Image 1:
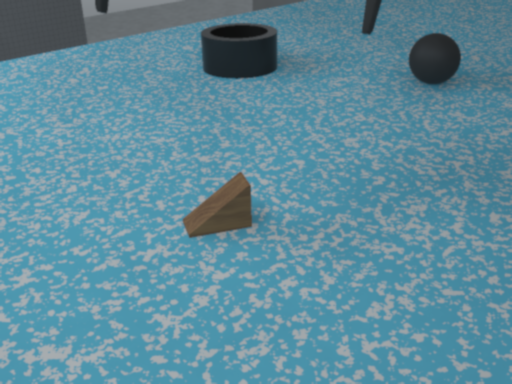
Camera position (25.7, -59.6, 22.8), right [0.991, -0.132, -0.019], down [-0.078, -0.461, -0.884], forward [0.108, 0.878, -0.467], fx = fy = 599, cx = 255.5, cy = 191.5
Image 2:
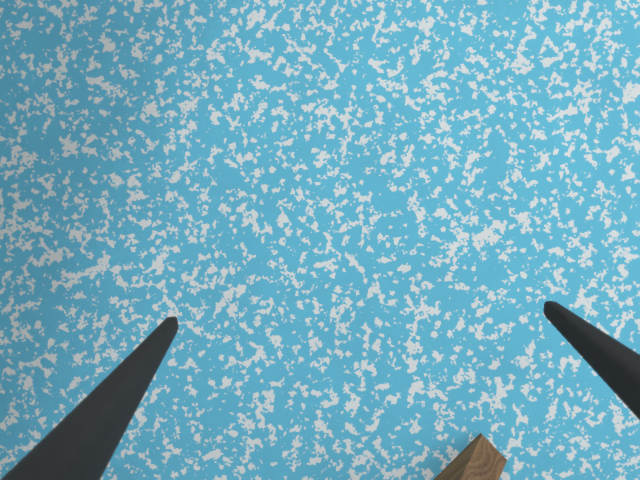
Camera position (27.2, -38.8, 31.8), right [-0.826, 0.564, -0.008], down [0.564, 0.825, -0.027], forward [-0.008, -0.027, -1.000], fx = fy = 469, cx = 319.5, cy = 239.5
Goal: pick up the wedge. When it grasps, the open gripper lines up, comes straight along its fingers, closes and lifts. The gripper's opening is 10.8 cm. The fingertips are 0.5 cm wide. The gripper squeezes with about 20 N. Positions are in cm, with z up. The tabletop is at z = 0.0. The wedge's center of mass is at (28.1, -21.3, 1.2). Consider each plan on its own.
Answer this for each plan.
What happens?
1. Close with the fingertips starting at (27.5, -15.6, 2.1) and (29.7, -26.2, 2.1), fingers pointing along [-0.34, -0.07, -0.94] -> It's held firmly, and lifts cleanly.
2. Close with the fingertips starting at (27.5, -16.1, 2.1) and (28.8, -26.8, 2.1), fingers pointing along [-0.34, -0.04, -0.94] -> It's held firmly, and lifts cleanly.
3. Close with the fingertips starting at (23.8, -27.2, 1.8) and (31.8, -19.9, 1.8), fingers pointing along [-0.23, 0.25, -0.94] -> A finger catches its edge, and pushes it aside.
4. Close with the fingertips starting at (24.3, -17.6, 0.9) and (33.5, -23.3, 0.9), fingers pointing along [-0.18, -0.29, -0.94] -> A finger catches its edge, and pushes it aside.
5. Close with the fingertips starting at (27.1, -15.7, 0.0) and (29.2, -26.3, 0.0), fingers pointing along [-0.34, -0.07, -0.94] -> A finger hits the table on the way in.
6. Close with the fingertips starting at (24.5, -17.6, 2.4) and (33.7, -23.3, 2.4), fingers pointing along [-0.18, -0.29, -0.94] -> It slips out as the fingers close.
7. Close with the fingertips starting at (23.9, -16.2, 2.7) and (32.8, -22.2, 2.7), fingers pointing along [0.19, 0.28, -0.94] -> It slips out as the fingers close.
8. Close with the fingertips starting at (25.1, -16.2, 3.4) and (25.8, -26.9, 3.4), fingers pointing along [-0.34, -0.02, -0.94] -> The fingers miss it, and close on air.
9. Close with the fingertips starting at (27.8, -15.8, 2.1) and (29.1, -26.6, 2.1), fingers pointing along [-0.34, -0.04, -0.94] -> It's held firmly, and lifts cleanly.
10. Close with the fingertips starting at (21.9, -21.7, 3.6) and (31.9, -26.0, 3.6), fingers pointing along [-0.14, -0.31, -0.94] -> The fingers miss it, and close on air.
